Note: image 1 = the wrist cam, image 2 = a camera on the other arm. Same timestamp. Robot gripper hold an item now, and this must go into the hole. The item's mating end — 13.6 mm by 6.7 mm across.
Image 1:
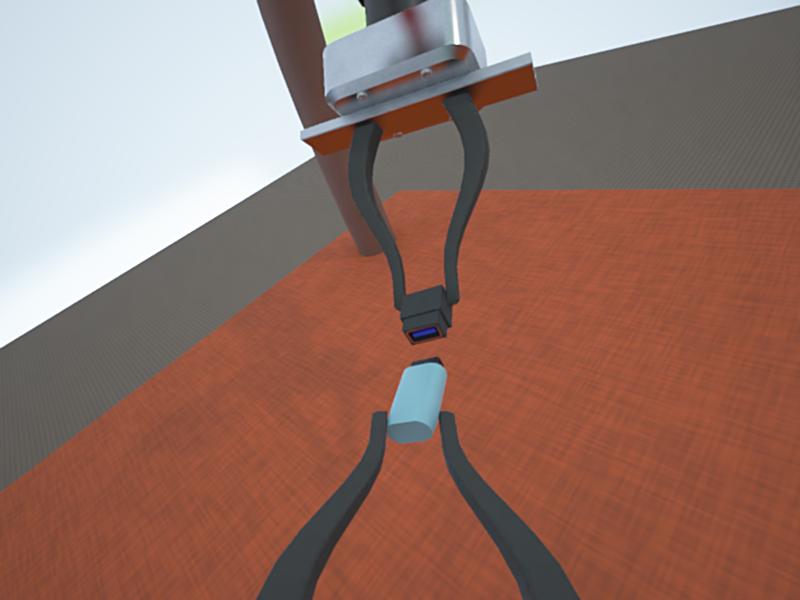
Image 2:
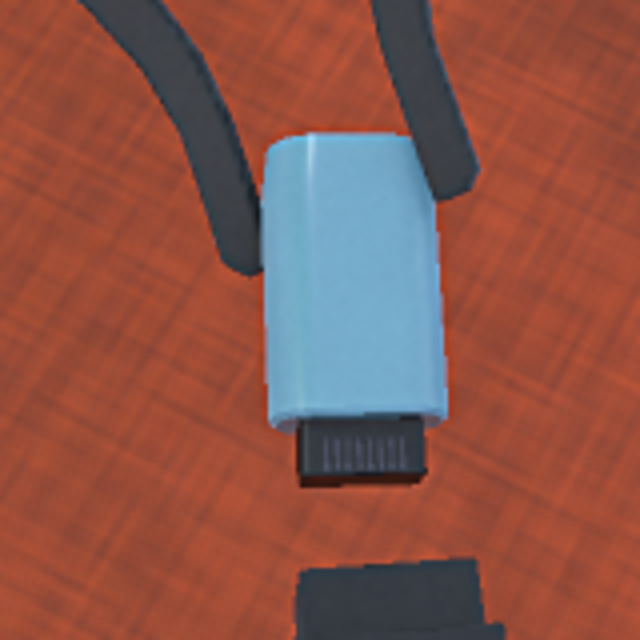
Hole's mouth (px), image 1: (424, 334)
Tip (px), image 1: (427, 364)
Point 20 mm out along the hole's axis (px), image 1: (420, 368)
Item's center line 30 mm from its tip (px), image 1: (413, 416)
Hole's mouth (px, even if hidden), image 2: (382, 579)
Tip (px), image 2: (362, 481)
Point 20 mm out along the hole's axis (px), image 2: (362, 398)
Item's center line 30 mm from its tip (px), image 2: (349, 218)
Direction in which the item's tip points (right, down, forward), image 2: [0.05, 0.96, -0.28]
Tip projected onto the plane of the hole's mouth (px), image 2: (374, 597)
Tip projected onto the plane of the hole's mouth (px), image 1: (429, 342)

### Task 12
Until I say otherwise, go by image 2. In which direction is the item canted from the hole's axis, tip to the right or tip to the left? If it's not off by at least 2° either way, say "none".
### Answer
Left

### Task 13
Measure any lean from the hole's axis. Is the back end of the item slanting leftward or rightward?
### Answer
It slants rightward.

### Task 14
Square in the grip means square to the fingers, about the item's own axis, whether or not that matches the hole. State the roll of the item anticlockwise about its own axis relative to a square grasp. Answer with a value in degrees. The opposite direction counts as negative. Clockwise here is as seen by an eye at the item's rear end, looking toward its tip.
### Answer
+25.5

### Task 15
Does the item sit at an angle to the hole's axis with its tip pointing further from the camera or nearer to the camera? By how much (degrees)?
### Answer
Further, 9.9°

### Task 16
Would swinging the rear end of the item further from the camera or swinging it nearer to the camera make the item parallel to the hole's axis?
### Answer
Further

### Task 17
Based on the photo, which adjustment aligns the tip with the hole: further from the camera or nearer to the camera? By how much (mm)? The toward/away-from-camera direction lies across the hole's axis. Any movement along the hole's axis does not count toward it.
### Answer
Nearer, 5.9 mm

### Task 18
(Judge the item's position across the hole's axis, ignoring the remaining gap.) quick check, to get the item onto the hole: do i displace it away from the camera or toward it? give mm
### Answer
toward the camera, 5.9 mm

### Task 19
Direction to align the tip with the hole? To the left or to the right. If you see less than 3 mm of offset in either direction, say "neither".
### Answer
neither

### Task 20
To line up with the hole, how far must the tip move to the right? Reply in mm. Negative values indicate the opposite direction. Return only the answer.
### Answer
+1.0
